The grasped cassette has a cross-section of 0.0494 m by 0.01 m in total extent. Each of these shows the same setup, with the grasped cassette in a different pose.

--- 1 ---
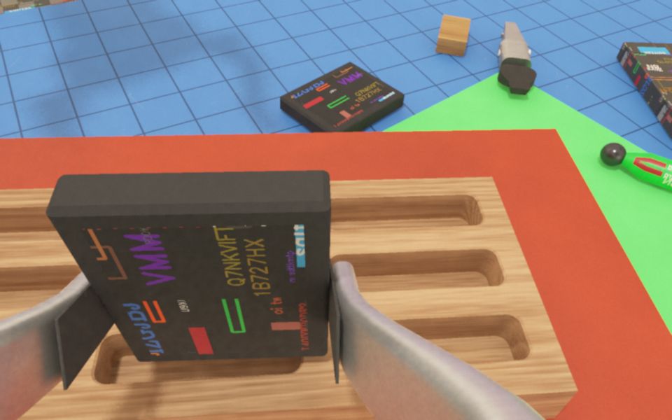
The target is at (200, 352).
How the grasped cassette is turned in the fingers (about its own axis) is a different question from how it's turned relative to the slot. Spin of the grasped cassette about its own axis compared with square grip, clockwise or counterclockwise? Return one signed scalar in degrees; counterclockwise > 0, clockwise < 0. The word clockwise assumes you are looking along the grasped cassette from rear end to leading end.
0

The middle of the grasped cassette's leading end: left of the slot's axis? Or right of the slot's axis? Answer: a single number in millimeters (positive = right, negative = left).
9.1

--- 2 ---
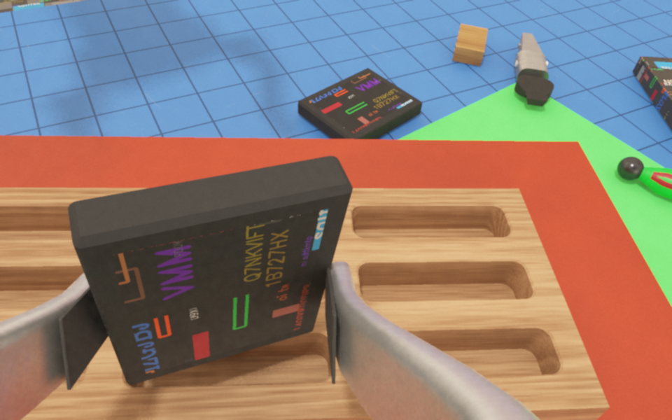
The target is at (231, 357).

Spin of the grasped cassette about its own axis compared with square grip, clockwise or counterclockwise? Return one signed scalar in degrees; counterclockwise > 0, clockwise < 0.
19

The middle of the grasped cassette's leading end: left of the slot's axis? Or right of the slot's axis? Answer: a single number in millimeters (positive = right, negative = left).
-1.8

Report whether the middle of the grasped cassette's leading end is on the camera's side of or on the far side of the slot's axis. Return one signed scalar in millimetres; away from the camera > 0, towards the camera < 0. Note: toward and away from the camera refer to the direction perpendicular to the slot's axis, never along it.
3.2

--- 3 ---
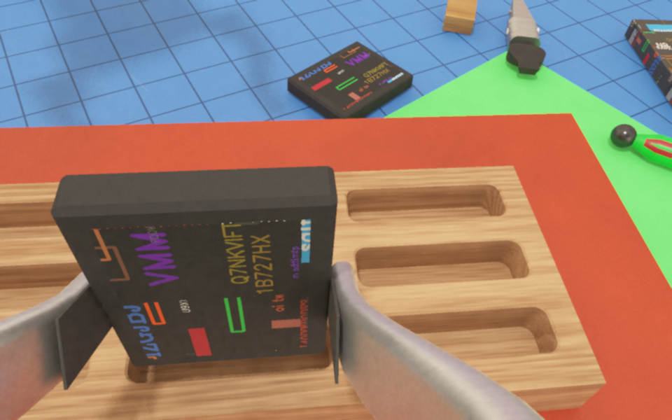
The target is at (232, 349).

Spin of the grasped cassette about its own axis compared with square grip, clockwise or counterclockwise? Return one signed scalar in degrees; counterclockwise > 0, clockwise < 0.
3

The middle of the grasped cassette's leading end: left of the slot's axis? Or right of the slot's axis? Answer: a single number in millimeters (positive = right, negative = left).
0.0

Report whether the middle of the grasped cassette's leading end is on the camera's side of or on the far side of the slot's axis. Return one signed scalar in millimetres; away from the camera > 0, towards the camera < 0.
0.0
